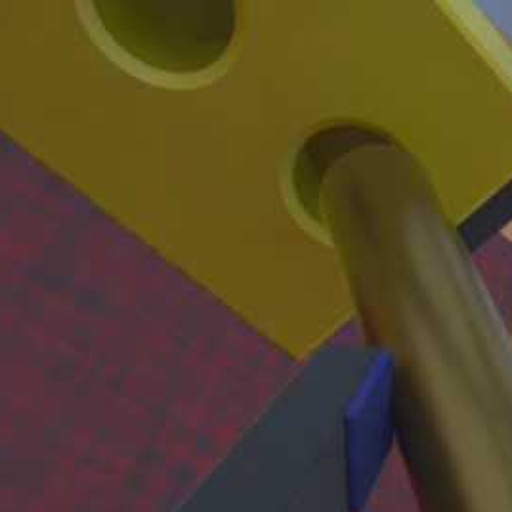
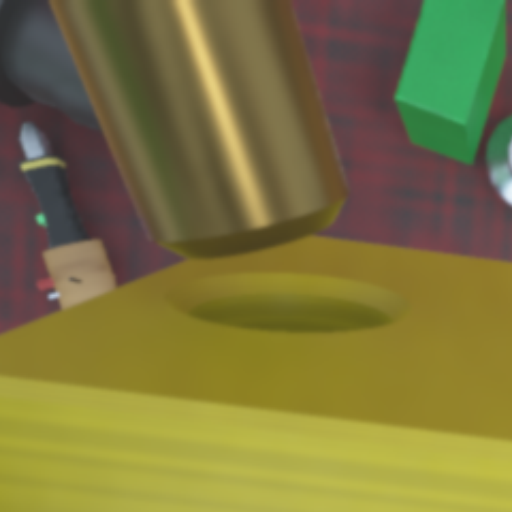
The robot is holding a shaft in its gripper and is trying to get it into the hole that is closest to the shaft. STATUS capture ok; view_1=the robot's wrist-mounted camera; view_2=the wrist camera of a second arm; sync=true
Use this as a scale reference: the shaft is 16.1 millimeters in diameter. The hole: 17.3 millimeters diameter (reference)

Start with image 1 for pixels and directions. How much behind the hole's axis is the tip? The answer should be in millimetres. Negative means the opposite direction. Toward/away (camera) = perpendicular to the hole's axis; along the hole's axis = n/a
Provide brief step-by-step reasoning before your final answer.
Image 1: tip at [375, 190], hole at [352, 187]
Image 2: tip at [259, 237], hole at [293, 300]
Let g be the gap along the axis, d the offset away from image 1's camera, and s the offset to the right in image 1
s ≈ 3.2 mm
In image 1 it looks -0.5 mm out along the axis: 0.38 g + 0.92 d - 0.03 s = -0.5
In image 2 it looks 5.0 mm out along the axis: 0.97 g + 0.24 d - 0.06 s = 5.0
Solving: g = 6.1 mm, d = -3.0 mm
=> -3.0

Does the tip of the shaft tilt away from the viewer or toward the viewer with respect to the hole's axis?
toward

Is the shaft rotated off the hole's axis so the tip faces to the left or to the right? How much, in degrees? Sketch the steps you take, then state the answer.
Tip at [375, 190]
50 mm back along its center line: [474, 433]
If it were straight, that would be at [345, 388]
The difference has a component of 138.2 px to the right
At about 9.91 px/mm, that's 138.2 / 9.91 = 13.9 mm
Its back end leans asin(13.9 / 50) = 16° that way, so its tip points to the left
=> 16 degrees left

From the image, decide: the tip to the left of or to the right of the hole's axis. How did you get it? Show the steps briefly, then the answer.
Tip at [375, 190], hole at [352, 187]
Gap along the axis ≈ 6.1 mm
Pushed straight in, it lands at [377, 174]
Its miss has a component of 22.7 px to the right
Scale that way ≈ 7.1 px/mm
Offset = 22.7 / 7.1 = 3.2 mm
=> right
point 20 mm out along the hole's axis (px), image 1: [340, 246]
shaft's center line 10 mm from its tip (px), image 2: [213, 109]
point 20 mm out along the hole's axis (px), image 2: [285, 55]
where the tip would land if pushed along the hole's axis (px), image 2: [263, 309]
